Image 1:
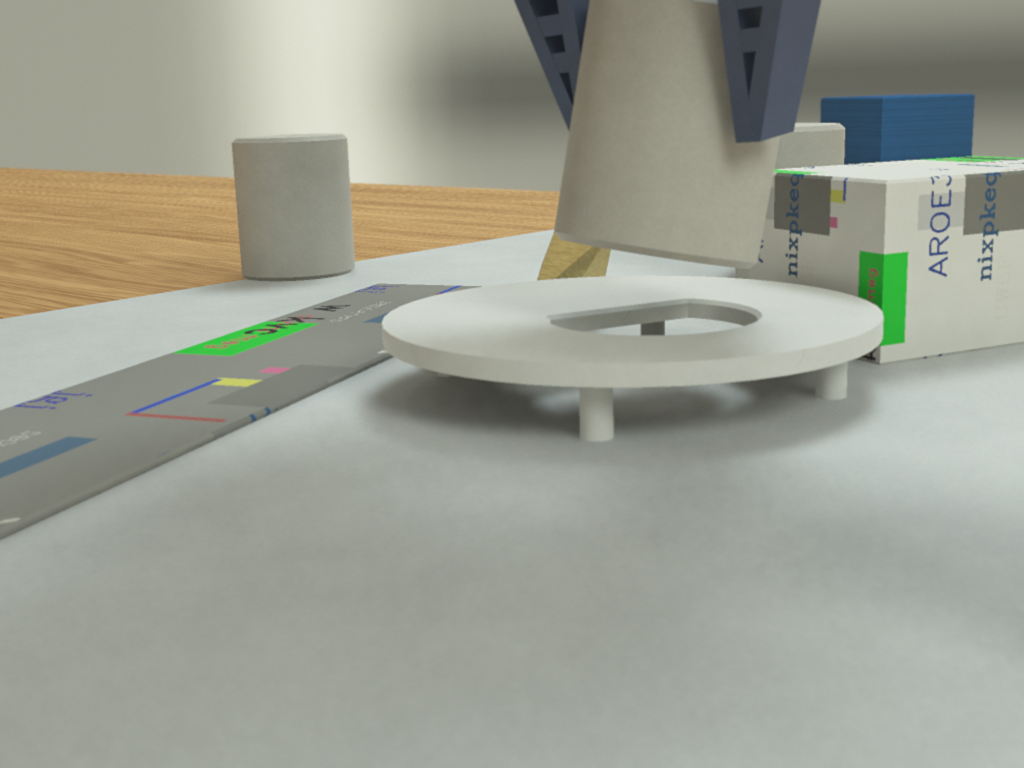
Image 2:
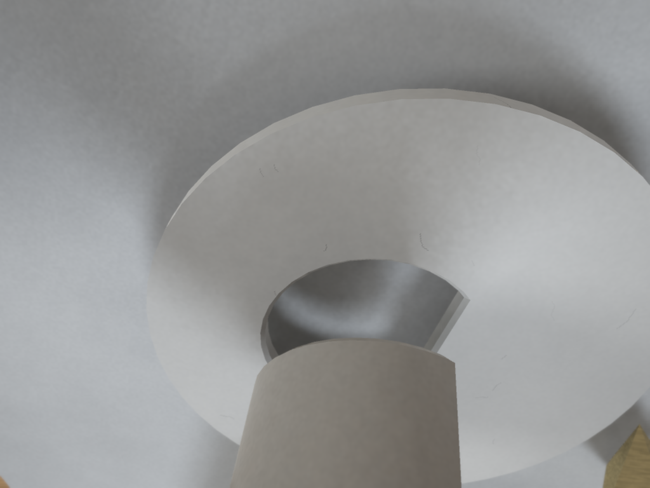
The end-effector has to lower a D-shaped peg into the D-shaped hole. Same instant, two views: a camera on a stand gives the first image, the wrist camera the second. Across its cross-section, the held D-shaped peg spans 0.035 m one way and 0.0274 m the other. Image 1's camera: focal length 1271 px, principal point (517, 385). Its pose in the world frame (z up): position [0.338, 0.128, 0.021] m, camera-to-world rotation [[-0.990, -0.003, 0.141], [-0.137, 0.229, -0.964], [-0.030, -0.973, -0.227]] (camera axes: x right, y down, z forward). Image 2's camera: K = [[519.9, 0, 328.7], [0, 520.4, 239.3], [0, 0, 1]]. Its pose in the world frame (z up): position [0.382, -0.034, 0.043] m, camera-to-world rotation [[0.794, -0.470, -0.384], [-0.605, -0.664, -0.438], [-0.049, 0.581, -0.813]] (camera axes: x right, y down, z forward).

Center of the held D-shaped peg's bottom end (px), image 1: (652, 253)
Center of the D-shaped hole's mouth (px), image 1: (652, 315)
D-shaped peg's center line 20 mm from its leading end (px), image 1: (672, 133)
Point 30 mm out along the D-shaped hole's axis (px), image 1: (651, 135)
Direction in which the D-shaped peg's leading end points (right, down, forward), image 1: [-0.15, 0.98, 0.15]
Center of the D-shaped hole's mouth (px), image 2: (370, 346)
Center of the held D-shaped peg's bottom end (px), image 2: (371, 399)
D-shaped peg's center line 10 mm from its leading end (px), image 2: (366, 467)
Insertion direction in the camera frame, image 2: [0.05, -0.58, 0.81]
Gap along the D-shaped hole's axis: 10.6 mm
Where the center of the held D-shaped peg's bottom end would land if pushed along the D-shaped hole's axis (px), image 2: (370, 346)
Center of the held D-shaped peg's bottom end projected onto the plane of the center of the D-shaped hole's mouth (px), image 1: (653, 315)
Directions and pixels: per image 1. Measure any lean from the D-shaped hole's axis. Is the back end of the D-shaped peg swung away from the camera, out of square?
Yes
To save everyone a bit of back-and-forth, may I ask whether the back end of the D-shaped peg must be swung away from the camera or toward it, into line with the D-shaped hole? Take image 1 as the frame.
Toward
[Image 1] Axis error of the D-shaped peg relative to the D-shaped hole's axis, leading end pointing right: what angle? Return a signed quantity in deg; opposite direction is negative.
-10
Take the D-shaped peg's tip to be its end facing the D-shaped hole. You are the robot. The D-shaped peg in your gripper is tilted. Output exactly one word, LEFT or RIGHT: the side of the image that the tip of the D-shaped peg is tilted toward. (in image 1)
LEFT
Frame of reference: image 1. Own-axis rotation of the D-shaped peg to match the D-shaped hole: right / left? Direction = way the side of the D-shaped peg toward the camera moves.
Left
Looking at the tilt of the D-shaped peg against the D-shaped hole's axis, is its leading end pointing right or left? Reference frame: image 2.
Right
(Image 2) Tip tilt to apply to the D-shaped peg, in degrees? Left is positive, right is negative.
+5°
